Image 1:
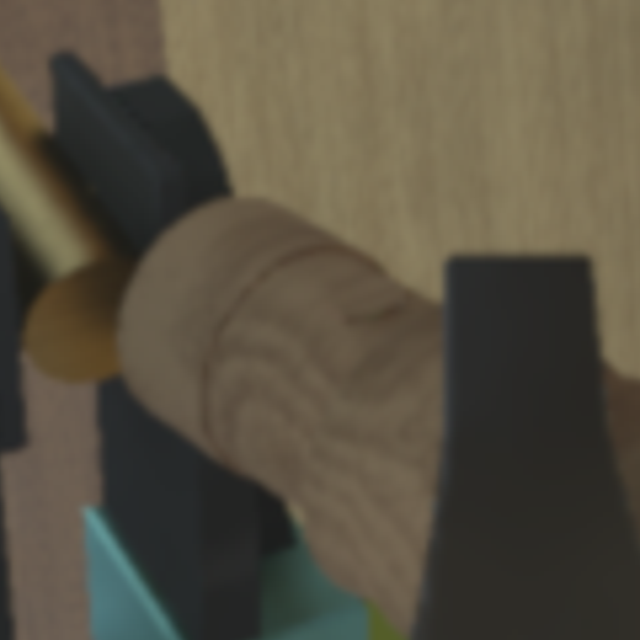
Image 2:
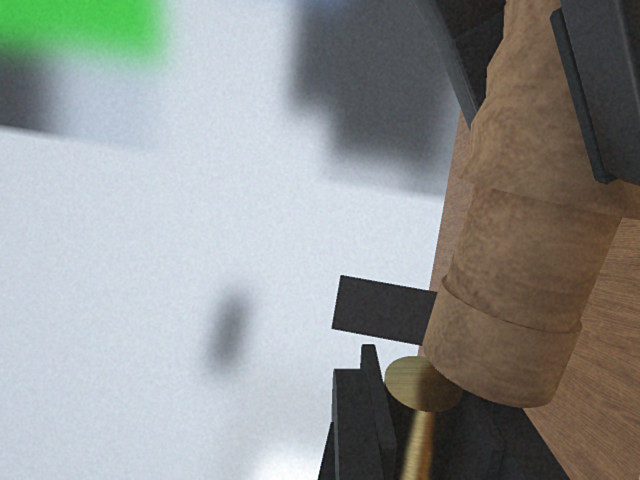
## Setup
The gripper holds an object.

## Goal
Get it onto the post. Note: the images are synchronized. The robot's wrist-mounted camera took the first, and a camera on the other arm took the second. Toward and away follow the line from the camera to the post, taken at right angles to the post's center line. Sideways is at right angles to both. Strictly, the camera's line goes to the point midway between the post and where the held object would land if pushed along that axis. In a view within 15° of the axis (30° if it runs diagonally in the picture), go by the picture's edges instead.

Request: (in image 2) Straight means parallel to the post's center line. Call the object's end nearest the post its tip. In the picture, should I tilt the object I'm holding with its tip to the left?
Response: No
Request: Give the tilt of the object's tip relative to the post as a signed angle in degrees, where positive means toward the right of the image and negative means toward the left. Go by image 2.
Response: -6°
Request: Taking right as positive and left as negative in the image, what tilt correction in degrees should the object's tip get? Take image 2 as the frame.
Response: 6°
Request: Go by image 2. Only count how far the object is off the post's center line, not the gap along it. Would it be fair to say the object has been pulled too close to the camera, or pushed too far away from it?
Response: pushed
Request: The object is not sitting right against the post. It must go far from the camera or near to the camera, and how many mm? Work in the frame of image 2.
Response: Near to the camera, by 4 mm.
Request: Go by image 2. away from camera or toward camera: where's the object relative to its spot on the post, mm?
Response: away from camera, 4 mm
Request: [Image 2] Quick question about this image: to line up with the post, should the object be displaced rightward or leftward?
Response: It should be displaced leftward.
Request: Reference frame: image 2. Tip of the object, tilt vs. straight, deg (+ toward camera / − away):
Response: 12°
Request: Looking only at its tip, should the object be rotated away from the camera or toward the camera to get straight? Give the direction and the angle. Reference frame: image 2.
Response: Away from the camera, 12°
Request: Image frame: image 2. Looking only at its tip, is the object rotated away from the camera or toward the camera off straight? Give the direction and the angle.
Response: Toward the camera, 12°
